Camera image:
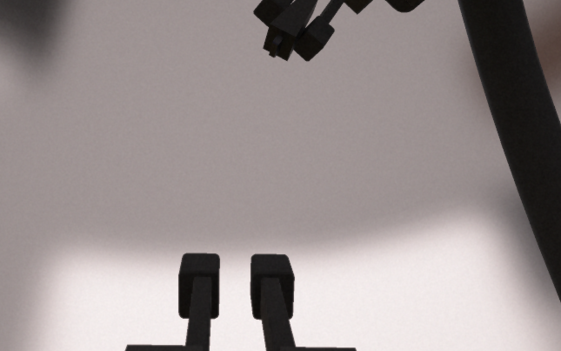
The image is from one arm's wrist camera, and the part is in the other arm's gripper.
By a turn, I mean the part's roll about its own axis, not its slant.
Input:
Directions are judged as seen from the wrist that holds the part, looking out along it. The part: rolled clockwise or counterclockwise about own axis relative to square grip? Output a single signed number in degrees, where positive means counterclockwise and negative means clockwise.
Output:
-19
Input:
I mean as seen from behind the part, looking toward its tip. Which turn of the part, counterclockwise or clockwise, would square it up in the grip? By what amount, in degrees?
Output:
Counterclockwise, 19°
